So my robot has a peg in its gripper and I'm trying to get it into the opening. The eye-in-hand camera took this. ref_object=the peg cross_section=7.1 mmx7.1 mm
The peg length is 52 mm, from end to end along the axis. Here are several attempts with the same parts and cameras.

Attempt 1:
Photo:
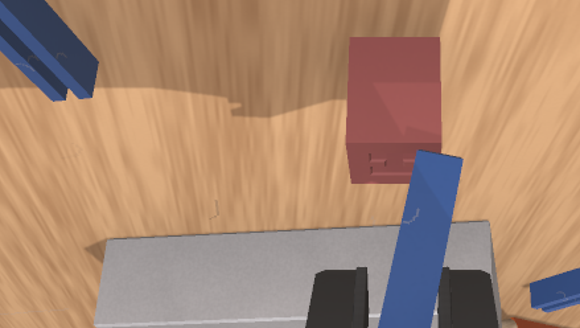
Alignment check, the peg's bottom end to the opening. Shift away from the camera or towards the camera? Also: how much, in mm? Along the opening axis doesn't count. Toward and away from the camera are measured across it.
5 mm away
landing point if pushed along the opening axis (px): (439, 149)

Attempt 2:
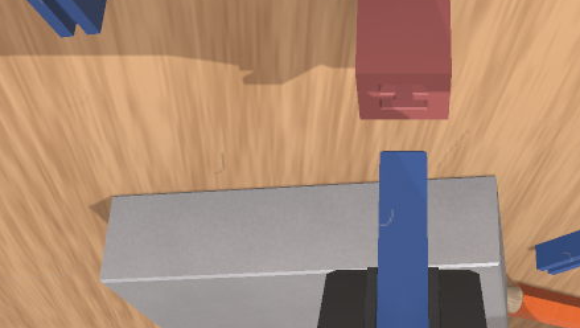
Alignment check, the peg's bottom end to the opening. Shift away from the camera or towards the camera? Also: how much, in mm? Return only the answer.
0 mm
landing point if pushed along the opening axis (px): (403, 97)
